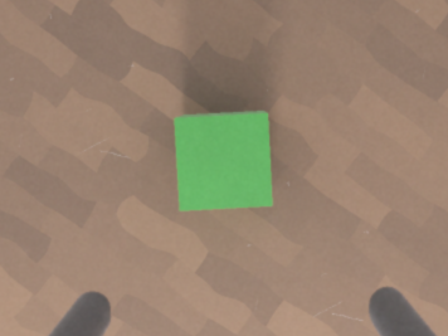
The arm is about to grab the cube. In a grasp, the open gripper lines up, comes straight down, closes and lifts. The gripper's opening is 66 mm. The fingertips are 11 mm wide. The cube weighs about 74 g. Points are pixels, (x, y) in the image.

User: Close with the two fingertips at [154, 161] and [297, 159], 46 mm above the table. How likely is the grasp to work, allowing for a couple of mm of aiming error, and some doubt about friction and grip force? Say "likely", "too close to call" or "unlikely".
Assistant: unlikely
